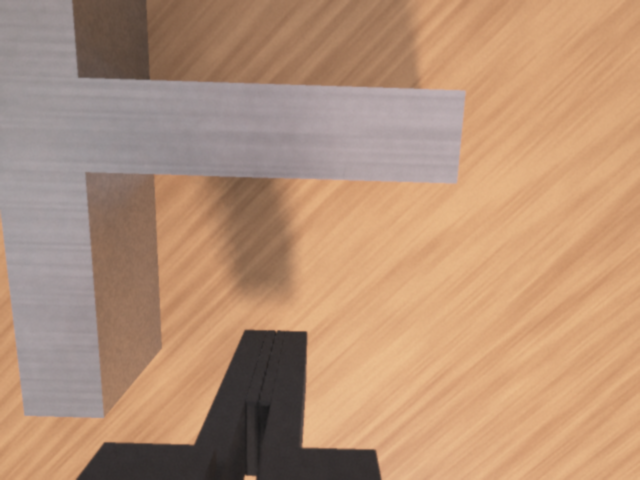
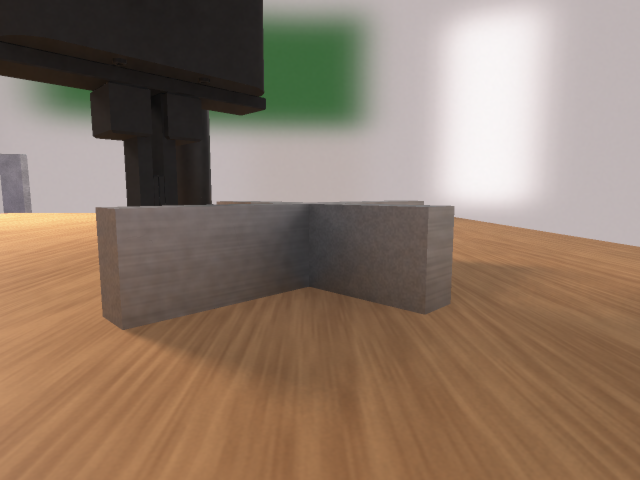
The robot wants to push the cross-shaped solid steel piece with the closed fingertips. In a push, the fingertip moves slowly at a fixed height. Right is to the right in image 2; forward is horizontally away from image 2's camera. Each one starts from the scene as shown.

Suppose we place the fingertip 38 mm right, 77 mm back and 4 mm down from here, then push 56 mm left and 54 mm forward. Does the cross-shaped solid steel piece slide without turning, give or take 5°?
No

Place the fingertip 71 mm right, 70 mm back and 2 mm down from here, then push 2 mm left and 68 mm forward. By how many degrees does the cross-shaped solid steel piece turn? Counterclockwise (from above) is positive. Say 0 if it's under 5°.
0

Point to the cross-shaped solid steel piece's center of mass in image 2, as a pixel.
[309, 242]

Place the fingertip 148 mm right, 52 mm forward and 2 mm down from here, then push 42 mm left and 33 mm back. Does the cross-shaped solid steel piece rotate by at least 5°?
No.

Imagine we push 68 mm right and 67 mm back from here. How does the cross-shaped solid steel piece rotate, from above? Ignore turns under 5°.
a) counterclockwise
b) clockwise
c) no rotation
a

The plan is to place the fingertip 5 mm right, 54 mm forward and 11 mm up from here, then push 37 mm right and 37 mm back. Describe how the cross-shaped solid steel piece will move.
It slides along with almost no turn.

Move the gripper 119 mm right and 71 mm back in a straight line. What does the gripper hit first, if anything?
The cross-shaped solid steel piece
